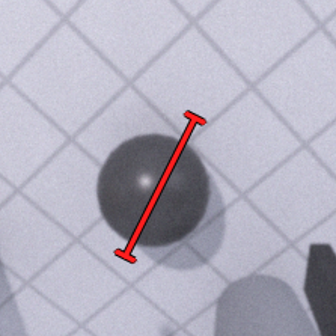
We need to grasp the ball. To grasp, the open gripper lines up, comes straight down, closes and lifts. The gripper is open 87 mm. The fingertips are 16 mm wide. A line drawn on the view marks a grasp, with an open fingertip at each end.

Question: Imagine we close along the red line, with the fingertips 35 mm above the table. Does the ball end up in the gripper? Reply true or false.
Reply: true
